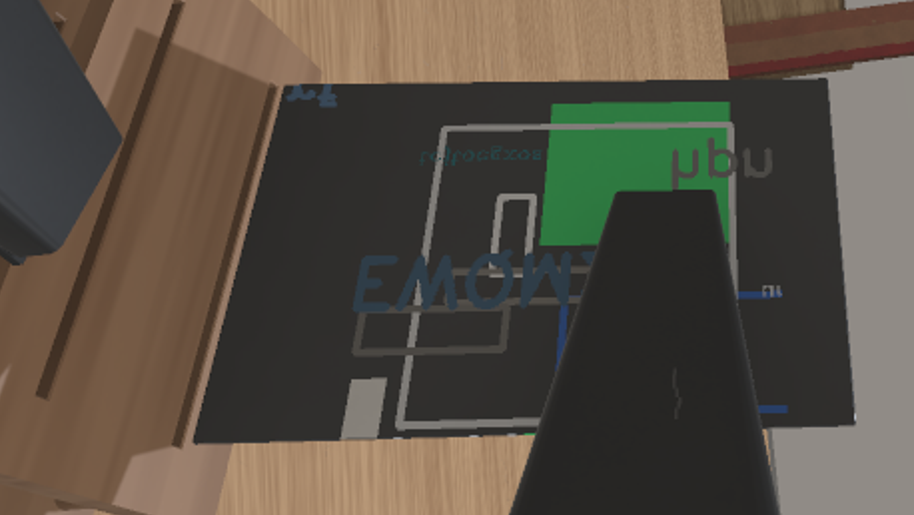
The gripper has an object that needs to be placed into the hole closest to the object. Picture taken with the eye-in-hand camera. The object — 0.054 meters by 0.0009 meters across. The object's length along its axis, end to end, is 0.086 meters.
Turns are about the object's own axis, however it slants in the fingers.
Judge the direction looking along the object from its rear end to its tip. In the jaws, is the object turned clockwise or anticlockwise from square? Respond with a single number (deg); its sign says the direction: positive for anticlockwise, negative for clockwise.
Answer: 22
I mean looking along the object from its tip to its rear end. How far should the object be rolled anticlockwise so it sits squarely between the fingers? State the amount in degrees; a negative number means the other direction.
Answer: 22
